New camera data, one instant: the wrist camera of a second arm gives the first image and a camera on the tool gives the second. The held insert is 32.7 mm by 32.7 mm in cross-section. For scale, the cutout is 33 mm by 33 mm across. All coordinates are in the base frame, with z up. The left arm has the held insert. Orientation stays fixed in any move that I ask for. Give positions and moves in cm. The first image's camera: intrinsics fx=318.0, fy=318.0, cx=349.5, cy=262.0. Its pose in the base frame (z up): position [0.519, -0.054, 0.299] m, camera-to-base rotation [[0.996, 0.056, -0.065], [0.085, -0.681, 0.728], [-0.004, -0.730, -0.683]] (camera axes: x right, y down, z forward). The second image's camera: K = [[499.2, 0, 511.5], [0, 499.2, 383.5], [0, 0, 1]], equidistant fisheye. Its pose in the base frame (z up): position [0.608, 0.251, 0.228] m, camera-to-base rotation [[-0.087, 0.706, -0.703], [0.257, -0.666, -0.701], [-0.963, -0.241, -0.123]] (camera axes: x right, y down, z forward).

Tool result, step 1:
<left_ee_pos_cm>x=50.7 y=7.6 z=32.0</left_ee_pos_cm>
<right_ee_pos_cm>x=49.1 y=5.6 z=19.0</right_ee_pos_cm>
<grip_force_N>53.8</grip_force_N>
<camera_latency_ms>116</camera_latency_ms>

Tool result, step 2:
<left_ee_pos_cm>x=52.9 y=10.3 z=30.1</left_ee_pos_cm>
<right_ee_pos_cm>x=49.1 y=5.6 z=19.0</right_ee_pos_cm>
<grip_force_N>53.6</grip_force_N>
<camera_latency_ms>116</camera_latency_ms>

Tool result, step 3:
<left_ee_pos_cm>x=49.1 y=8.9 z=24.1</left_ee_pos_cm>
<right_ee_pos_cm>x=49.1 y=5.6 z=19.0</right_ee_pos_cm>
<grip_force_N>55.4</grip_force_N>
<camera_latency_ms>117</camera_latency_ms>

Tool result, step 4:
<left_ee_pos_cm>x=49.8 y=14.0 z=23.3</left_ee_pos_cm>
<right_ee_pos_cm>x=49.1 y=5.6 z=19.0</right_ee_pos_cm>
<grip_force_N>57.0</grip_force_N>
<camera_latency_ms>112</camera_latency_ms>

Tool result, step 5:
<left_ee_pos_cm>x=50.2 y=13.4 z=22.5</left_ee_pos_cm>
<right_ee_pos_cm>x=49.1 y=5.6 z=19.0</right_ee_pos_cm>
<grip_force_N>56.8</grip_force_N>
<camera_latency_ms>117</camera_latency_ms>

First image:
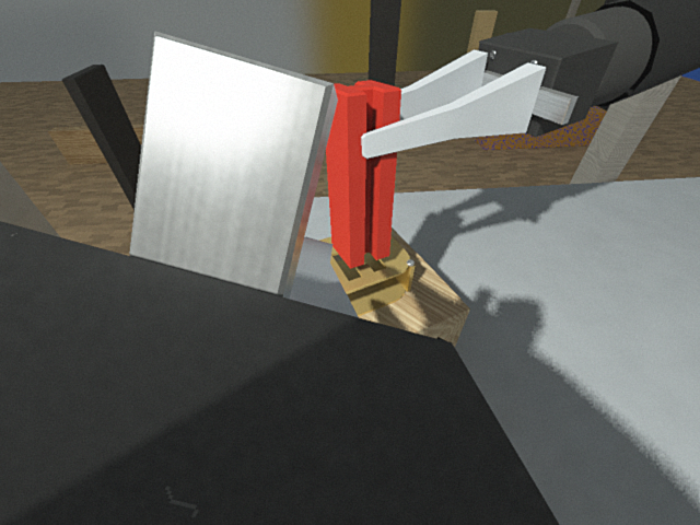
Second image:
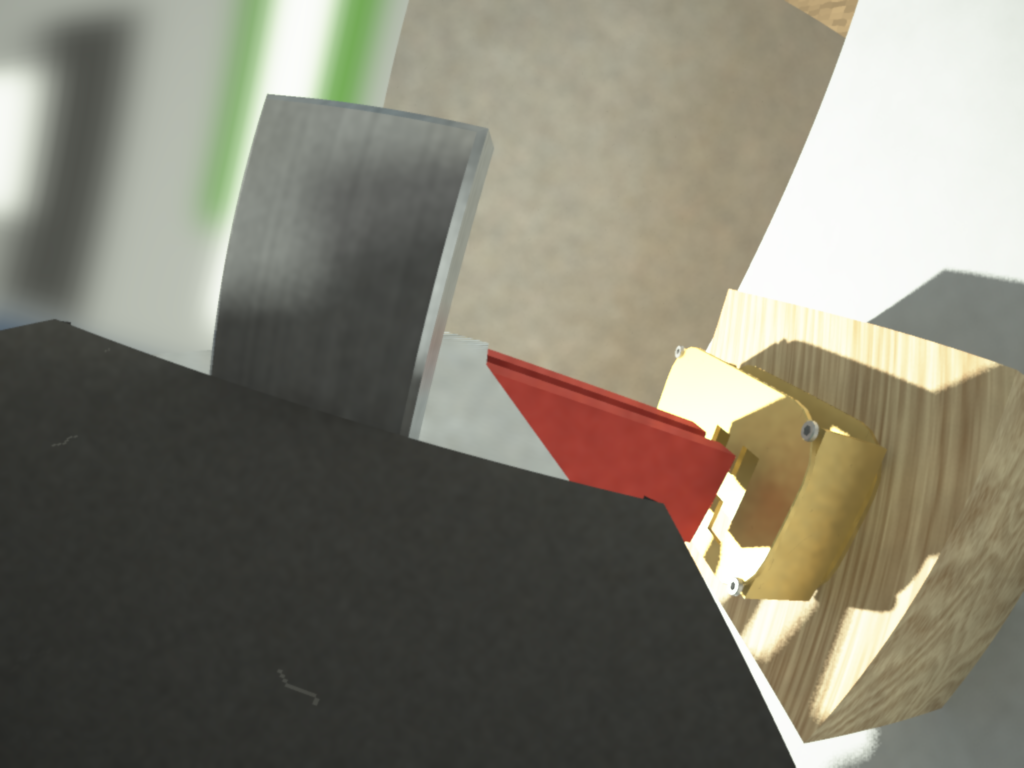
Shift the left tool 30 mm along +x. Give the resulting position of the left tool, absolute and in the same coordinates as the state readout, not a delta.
x=53.2 y=13.4 z=22.5
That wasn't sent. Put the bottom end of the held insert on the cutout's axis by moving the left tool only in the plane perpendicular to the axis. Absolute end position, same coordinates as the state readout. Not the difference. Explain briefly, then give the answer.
Now at x=50.2 y=13.4 z=22.5
Move by x=-0.1 y=0.1 z=0.0
x: 50.2 - 0.1 = 50.1
y: 13.4 + 0.1 = 13.5
z: 22.5 + 0.0 = 22.5
Answer: x=50.1 y=13.5 z=22.5
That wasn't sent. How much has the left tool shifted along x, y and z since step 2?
x=-2.7 y=3.1 z=-7.6
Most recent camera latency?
117 ms
